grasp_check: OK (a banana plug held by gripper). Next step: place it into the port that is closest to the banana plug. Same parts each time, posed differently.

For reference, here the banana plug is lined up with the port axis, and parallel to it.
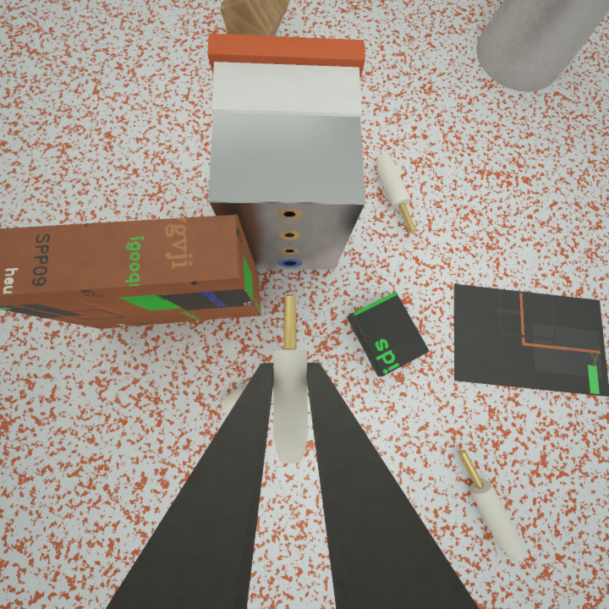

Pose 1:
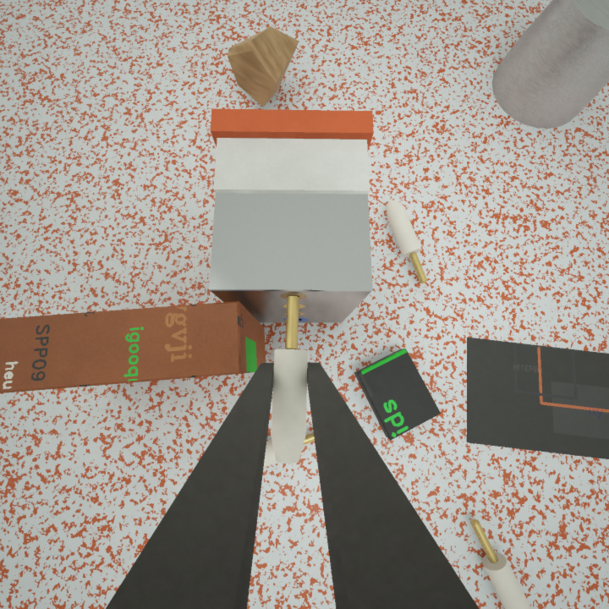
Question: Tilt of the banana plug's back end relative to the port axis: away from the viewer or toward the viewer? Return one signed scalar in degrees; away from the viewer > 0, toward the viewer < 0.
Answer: 0
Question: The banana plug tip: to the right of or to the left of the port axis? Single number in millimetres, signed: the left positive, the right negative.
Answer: 0.1

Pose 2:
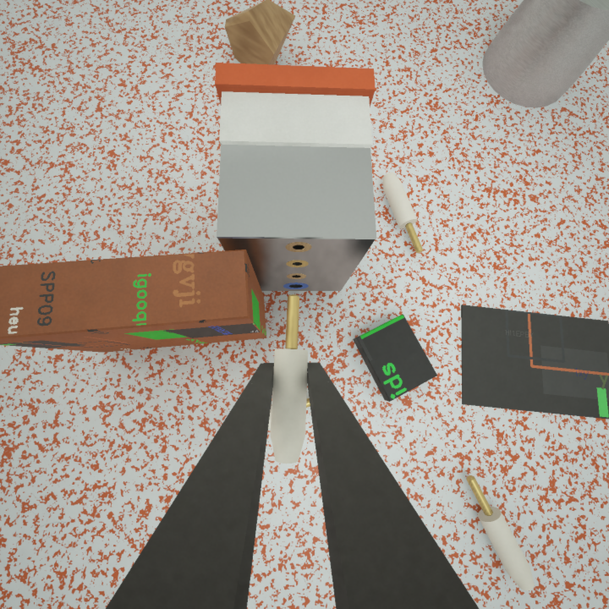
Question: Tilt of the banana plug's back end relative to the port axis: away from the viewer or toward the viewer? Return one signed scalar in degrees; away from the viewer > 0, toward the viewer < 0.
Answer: -1
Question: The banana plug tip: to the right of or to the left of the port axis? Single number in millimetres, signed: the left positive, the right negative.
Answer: 1.8
